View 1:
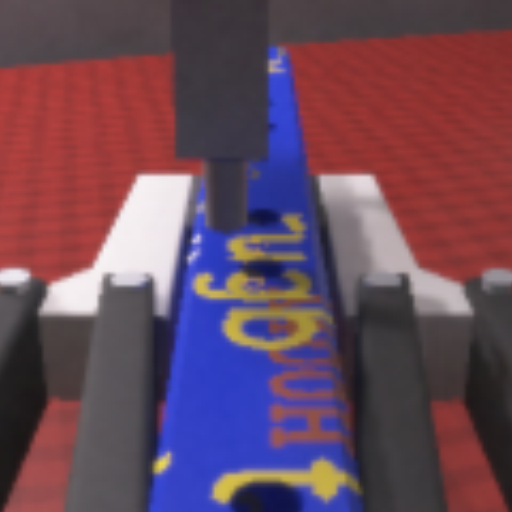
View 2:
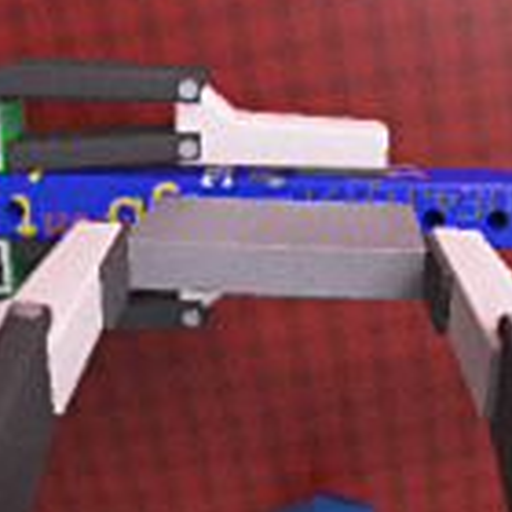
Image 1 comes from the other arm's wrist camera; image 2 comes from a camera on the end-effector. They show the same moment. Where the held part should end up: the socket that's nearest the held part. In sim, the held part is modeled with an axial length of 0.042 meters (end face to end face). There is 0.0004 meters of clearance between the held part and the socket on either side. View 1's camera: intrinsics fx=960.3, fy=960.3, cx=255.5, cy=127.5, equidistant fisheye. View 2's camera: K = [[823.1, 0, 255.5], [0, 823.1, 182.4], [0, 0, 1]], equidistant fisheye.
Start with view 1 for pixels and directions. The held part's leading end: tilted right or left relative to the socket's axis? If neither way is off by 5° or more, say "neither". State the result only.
neither

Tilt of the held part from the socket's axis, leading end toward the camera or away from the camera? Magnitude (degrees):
away, 3°

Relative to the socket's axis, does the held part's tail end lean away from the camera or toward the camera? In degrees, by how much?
toward, 3°

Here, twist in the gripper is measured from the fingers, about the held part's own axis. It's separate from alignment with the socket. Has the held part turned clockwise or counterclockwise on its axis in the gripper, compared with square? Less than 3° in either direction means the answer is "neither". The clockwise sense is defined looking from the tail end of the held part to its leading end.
neither

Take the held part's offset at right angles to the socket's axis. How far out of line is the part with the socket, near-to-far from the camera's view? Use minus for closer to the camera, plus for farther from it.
-15 mm

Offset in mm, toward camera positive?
15 mm

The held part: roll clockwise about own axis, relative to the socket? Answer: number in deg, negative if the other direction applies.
0

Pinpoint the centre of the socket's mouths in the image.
(261, 165)

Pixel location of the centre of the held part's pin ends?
(230, 160)

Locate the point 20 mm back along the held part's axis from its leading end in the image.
(228, 24)

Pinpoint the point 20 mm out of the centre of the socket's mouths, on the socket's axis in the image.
(261, 43)

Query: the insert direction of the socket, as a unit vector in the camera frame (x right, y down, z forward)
[0.00, 0.96, 0.28]

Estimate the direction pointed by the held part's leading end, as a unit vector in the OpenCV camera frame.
[0.01, 0.95, 0.33]

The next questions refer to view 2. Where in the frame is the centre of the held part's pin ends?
(285, 207)

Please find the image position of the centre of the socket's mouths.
(344, 218)

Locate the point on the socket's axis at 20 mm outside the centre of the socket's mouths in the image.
(350, 245)

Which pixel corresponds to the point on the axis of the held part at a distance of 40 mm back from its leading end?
(275, 266)

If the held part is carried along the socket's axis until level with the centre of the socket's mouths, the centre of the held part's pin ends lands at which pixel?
(285, 200)

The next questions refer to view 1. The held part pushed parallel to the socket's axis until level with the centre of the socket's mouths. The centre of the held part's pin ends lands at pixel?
(231, 197)

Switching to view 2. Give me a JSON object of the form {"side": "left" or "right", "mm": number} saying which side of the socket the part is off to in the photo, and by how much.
{"side": "left", "mm": 14}
